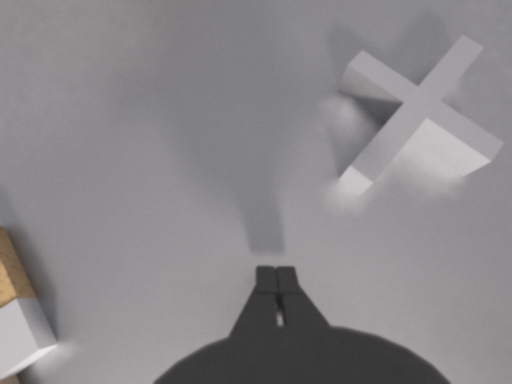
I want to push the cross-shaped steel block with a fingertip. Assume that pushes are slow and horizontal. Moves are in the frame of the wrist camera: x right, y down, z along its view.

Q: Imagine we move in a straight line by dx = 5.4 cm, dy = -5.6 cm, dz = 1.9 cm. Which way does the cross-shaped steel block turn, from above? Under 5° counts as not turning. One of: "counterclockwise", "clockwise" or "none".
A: none
